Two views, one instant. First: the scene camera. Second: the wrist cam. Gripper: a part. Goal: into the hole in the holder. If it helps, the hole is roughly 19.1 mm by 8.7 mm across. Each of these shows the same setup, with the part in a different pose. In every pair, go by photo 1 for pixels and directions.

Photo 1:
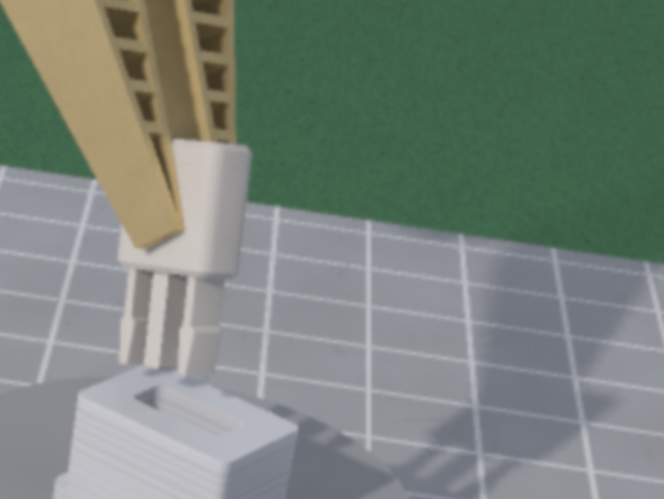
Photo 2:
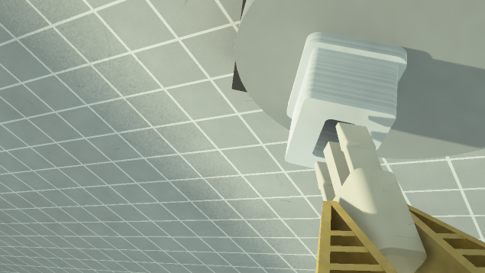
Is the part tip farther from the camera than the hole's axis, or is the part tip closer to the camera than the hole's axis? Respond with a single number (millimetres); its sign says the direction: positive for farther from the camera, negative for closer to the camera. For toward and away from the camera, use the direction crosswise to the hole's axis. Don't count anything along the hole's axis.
4

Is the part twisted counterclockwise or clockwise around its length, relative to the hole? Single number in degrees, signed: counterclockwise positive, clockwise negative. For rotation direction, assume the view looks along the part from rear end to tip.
-10

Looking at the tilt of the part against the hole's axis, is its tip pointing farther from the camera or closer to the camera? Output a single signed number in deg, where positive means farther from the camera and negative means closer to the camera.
-20

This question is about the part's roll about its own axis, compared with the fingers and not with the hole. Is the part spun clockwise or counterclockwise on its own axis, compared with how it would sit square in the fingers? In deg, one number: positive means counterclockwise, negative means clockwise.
-10
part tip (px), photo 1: (166, 368)
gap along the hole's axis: 5 mm

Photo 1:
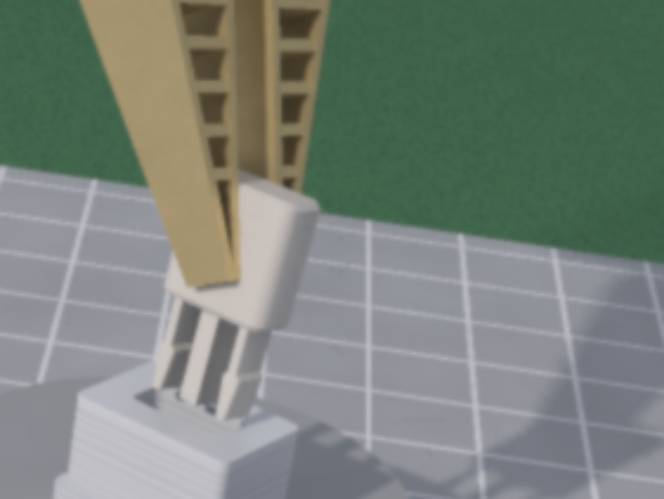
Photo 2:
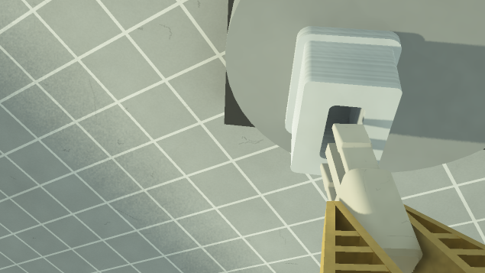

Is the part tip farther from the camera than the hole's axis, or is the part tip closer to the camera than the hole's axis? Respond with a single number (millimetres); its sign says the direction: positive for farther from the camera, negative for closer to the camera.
-1

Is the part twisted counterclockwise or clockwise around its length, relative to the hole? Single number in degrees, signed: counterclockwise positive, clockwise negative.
-3

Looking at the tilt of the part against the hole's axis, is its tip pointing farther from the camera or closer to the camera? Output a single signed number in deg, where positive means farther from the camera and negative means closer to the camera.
-8

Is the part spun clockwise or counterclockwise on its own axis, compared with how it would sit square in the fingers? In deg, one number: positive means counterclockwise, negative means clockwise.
0
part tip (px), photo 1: (200, 401)
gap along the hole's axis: 2 mm
